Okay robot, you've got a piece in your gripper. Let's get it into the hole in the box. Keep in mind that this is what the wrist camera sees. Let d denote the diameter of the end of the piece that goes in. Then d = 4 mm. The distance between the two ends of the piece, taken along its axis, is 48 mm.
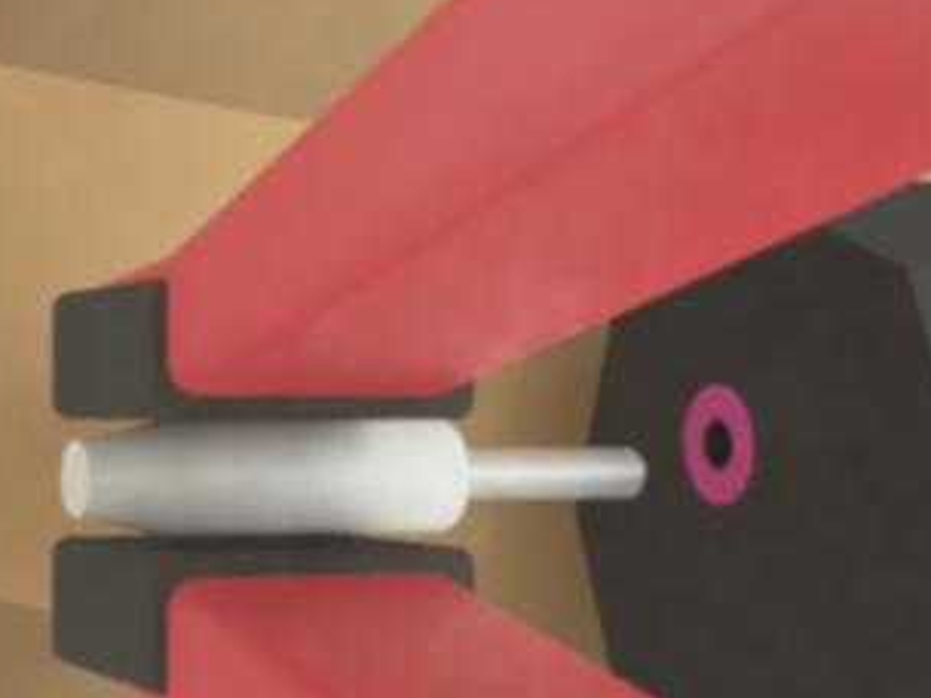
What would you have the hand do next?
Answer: Tilt the piece's tail end 8.0° away from the viewer, pivoting on its tip. Shift the piece 2.1 mm toward the top of the picture and 0.6 mm away from the viewer. Then guide it straight in.
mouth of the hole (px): (718, 444)
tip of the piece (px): (633, 472)
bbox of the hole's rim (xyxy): [703, 418, 733, 471]
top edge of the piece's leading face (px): (633, 455)
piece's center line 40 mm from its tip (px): (180, 477)
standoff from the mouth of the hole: 7.8 mm
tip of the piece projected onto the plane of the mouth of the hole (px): (723, 469)
